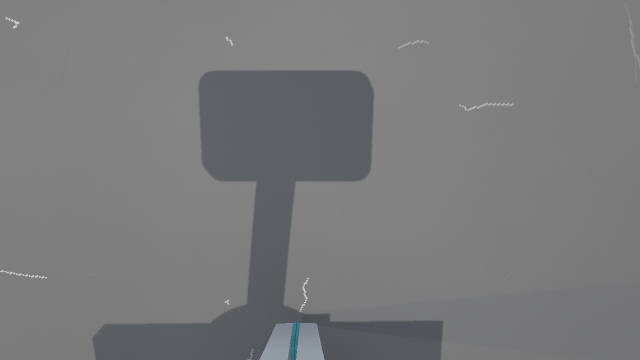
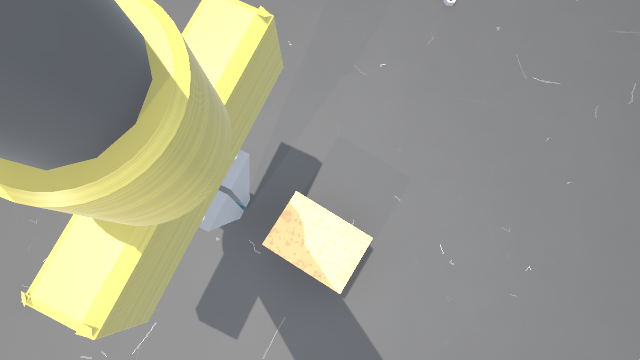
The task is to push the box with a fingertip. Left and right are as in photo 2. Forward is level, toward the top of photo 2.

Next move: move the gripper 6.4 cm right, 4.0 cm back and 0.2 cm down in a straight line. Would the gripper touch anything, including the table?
Yes
